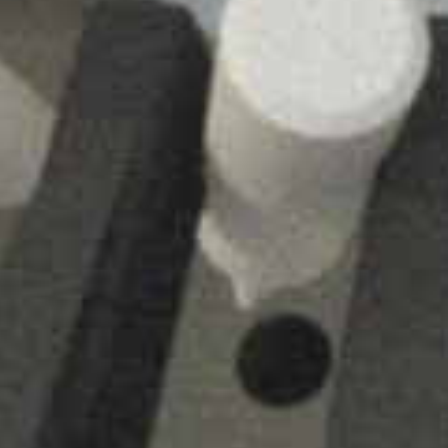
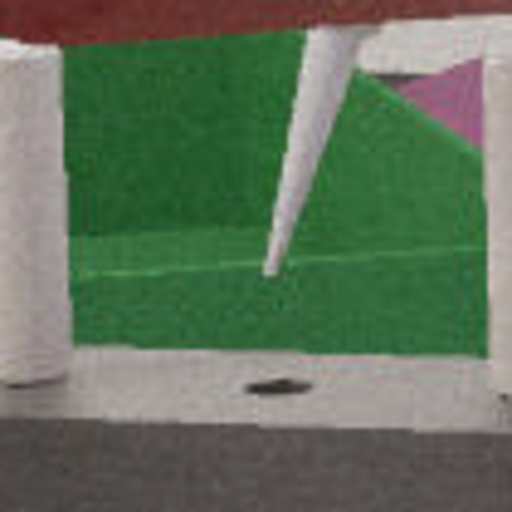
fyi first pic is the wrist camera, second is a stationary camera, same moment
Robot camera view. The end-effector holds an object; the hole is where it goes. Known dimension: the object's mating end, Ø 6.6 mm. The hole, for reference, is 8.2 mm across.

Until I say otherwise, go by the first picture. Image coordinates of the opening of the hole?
[284, 360]
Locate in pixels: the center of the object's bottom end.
[246, 302]
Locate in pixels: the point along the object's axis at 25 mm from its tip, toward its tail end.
[268, 231]
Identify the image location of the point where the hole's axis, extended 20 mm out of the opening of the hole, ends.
[218, 307]
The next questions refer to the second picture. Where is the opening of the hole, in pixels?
[279, 387]
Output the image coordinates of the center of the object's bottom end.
[269, 275]
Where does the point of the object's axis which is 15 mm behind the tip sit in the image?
[304, 148]
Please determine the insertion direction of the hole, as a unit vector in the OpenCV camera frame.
[0.02, 0.99, 0.15]
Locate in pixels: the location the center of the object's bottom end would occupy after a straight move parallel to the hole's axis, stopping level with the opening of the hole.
[273, 384]
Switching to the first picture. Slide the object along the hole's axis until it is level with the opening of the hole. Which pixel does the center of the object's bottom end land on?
[286, 335]
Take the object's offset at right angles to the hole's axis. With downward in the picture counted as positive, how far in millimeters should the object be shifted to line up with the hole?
+2.1 mm
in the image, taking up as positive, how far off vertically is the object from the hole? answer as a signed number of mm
+2.1 mm
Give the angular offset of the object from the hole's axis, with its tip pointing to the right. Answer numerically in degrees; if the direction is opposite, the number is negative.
-18
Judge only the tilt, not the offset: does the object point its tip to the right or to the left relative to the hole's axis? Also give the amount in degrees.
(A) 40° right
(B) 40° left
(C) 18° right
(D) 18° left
D
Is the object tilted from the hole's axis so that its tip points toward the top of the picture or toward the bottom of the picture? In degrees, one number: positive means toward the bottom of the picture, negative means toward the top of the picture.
-1
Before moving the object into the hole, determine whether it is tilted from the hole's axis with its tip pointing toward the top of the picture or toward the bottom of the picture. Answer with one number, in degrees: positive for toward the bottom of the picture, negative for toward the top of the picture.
-1
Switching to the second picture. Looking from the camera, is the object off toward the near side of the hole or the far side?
Far side
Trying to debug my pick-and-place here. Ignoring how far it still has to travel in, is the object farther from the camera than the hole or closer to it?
Farther
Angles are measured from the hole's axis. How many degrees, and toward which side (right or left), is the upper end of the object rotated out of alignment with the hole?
17° to the right
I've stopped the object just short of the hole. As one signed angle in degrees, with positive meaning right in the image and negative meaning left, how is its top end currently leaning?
17°
